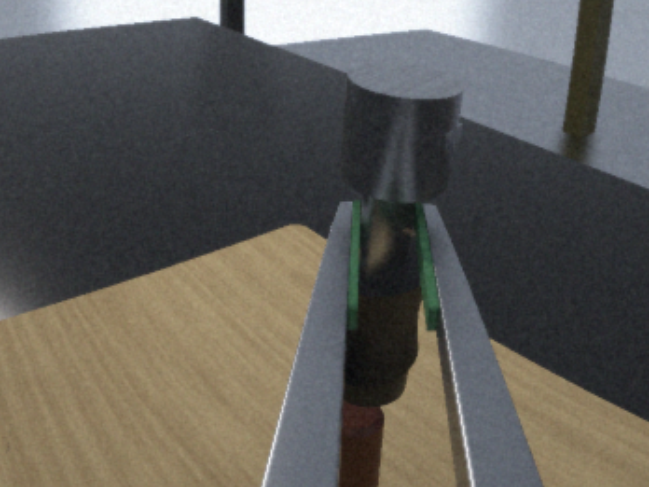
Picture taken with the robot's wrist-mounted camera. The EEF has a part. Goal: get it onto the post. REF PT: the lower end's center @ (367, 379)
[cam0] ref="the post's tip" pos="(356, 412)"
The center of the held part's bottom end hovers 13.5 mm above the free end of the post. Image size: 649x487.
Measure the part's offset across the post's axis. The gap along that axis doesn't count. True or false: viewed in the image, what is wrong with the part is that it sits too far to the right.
True
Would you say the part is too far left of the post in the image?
No
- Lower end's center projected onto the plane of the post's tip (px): (365, 412)
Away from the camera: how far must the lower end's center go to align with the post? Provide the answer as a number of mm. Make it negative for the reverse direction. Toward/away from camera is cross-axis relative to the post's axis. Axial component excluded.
0
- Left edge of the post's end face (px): (335, 411)
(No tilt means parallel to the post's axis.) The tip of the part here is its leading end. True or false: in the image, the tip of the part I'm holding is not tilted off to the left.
False
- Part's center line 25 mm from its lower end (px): (376, 310)
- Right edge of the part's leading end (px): (405, 382)
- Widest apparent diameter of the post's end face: 43 px
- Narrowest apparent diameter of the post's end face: 30 px
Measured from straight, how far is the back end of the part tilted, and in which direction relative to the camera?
2°, toward the camera
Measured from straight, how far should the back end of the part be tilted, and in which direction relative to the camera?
2°, away from the camera
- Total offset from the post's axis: 2 mm
